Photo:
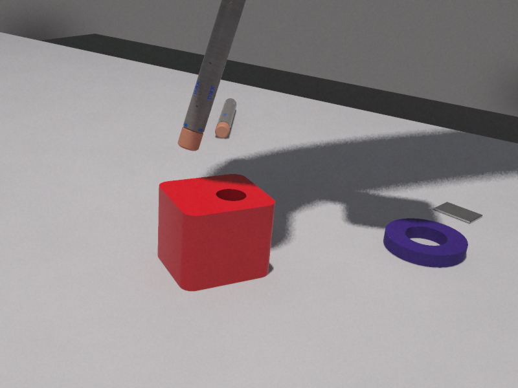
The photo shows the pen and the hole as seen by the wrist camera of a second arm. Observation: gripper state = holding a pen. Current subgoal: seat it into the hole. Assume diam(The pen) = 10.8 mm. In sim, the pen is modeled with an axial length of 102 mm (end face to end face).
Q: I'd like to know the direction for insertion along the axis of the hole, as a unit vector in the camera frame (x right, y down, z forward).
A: [-0.08, 0.92, 0.39]
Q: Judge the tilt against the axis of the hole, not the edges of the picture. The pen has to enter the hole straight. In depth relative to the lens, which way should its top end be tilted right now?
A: Toward the lens
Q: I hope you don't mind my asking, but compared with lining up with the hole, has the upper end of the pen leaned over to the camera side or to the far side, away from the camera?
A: Far side
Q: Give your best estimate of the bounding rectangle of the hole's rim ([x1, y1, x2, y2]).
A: [216, 188, 246, 200]
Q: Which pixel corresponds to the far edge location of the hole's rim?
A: (231, 188)
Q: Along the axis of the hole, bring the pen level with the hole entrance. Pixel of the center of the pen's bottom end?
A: (186, 166)
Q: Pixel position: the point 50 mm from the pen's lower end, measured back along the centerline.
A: (218, 49)
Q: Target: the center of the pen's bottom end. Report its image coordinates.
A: (187, 147)
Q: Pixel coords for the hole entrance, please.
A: (231, 194)
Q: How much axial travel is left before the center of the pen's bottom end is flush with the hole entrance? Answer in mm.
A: 10.0 mm
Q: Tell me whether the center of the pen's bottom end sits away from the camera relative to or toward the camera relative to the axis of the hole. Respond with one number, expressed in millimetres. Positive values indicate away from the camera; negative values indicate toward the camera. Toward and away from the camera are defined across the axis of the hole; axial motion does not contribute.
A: +33.1
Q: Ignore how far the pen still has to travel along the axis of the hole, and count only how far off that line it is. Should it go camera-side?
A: Yes.
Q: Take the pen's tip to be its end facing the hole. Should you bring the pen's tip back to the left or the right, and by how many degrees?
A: The right, 14.7°
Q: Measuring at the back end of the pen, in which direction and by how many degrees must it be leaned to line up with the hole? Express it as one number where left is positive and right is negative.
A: +14.7°
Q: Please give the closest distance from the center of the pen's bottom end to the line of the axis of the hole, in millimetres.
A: 39.6 mm
